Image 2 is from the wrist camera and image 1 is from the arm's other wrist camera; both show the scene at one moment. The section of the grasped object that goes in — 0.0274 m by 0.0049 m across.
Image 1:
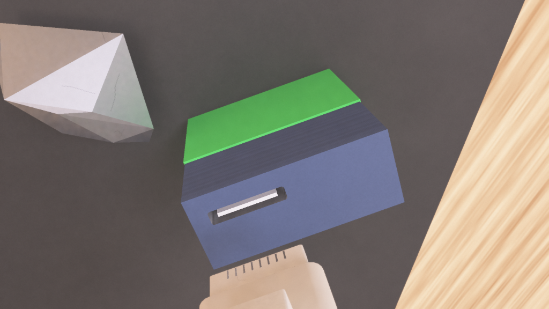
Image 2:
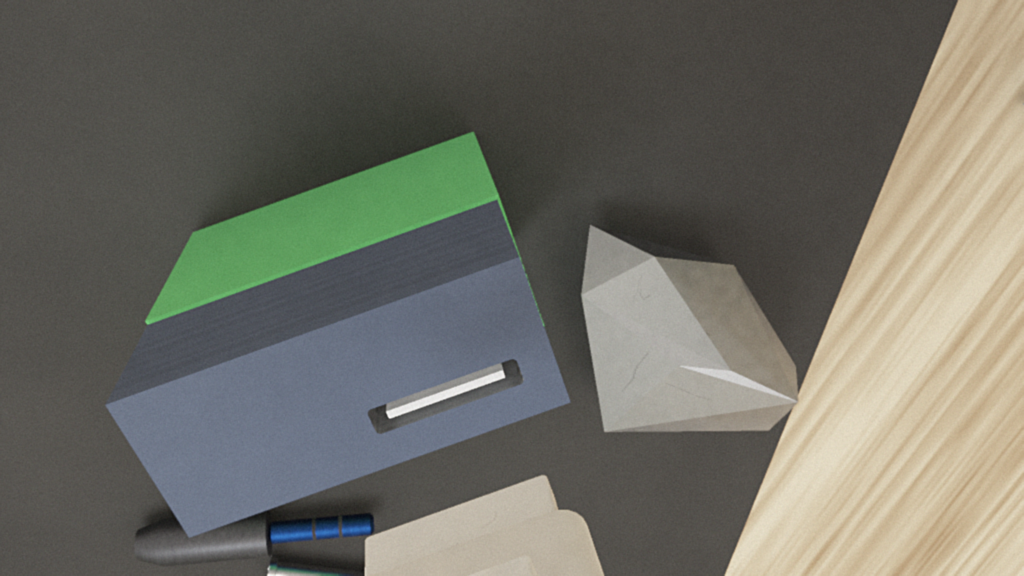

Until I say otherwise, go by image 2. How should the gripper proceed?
It's lined up and straight, so push it straight in.

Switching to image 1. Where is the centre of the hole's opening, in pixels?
(247, 205)

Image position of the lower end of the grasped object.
(258, 266)

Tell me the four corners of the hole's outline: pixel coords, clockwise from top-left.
(206, 213), (283, 185), (288, 198), (212, 225)

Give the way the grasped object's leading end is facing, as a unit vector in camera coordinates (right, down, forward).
[-0.13, -0.41, 0.90]

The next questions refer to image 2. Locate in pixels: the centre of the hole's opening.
(446, 396)

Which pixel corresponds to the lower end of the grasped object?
(460, 517)

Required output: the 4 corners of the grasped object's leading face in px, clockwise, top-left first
(364, 537), (545, 473), (555, 498), (376, 562)

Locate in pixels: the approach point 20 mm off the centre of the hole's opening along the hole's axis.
(454, 462)

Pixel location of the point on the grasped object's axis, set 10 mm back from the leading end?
(466, 565)

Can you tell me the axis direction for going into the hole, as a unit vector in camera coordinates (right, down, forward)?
[-0.13, -0.41, 0.90]

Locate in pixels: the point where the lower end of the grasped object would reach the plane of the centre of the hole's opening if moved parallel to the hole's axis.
(444, 397)

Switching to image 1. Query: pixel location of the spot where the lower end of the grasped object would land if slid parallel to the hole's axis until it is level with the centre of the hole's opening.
(248, 205)
